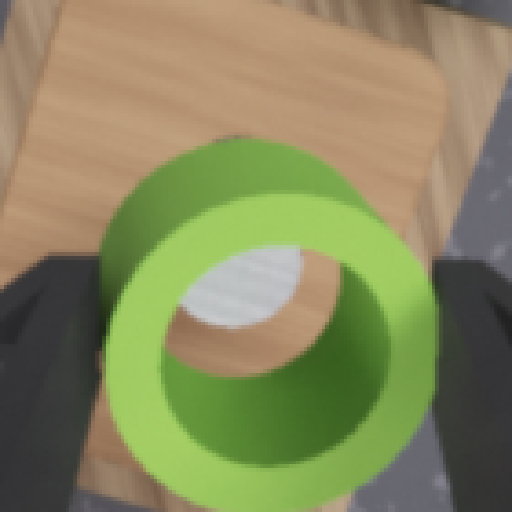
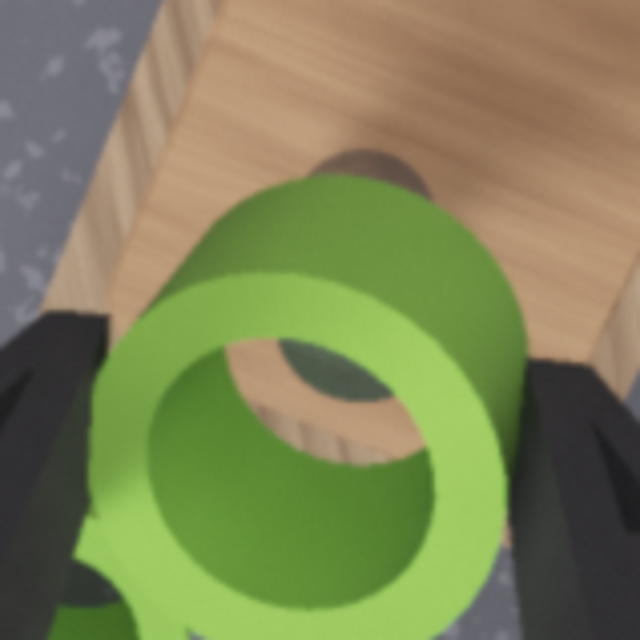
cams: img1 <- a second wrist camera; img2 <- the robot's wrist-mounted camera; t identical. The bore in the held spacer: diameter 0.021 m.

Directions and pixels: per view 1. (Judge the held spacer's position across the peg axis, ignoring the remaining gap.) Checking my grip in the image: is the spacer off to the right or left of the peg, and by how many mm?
Right, 1.1 mm

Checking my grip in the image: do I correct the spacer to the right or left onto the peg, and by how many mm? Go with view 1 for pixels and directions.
Left, 1.1 mm

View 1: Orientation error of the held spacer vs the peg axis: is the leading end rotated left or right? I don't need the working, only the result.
Left
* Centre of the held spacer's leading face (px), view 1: [241, 281]
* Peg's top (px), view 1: [232, 261]
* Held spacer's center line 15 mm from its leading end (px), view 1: [266, 335]
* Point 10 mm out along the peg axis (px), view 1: [229, 295]
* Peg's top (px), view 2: [359, 324]
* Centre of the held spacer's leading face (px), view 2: [346, 348]
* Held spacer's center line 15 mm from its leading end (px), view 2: [306, 437]
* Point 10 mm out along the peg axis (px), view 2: [358, 378]
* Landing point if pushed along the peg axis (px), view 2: [348, 321]
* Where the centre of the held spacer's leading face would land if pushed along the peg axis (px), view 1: [242, 264]
